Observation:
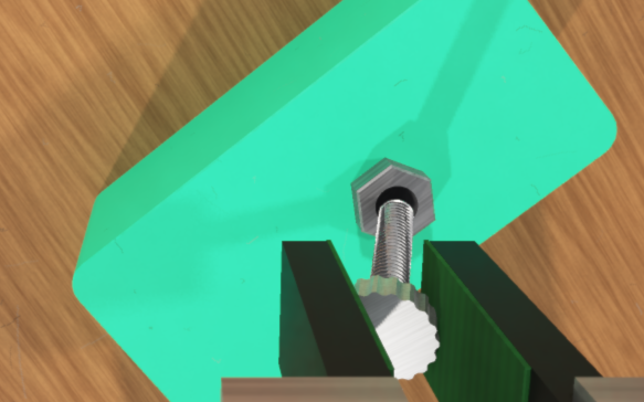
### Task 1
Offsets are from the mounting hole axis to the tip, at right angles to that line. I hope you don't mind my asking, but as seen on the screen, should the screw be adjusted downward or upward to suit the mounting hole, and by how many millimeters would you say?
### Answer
Upward, 0.6 mm
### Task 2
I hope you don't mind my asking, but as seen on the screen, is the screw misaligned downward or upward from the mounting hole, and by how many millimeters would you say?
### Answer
Downward, 0.6 mm
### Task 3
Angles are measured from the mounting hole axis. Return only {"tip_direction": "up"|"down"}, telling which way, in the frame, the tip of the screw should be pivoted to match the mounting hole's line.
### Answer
{"tip_direction": "down"}
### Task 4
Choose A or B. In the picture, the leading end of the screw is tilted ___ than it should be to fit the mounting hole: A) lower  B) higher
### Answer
B
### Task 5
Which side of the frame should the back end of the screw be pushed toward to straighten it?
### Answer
Right
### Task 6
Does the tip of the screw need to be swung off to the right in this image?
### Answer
No.
